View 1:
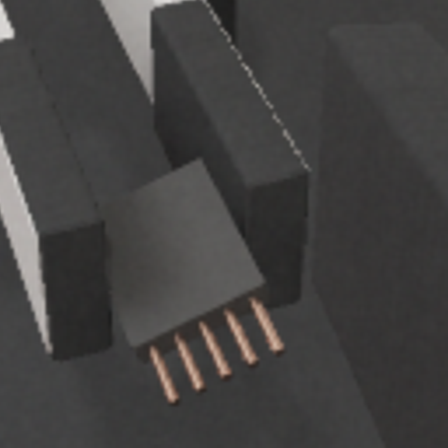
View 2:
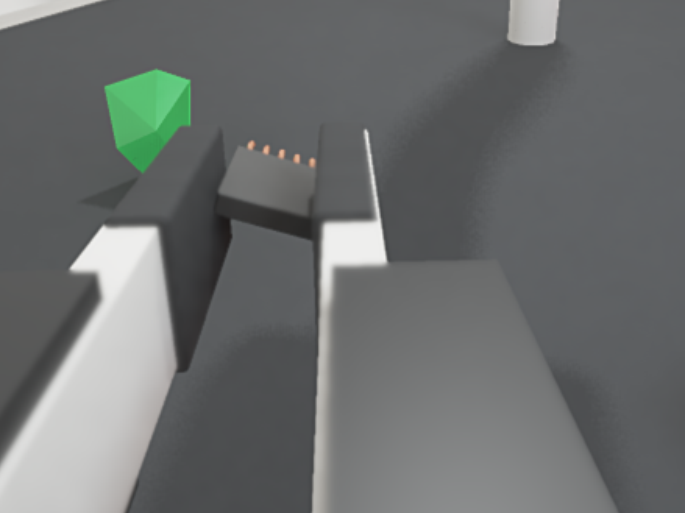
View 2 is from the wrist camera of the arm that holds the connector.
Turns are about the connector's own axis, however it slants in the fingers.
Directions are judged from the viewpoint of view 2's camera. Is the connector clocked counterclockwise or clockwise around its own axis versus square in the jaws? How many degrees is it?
19° clockwise

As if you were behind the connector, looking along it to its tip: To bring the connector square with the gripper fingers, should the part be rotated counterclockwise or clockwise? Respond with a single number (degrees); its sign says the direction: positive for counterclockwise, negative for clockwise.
19
